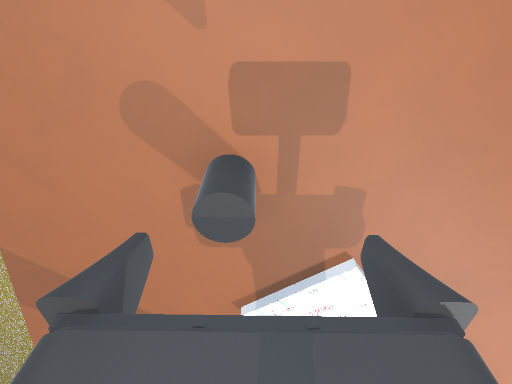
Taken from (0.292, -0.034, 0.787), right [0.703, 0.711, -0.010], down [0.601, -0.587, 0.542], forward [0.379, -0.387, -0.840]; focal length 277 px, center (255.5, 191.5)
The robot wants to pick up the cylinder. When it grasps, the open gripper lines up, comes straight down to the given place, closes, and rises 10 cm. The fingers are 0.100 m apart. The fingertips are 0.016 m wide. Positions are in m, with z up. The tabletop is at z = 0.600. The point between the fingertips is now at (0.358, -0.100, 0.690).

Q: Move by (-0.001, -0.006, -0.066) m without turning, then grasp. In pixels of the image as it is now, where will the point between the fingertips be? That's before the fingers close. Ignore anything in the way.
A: (250, 180)

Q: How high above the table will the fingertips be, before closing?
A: 0.024 m

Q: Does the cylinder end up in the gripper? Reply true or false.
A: true

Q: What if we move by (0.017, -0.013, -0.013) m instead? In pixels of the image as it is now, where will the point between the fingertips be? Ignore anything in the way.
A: (262, 258)

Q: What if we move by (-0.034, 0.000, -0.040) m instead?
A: (213, 161)

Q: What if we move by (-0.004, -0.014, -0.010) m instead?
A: (232, 241)
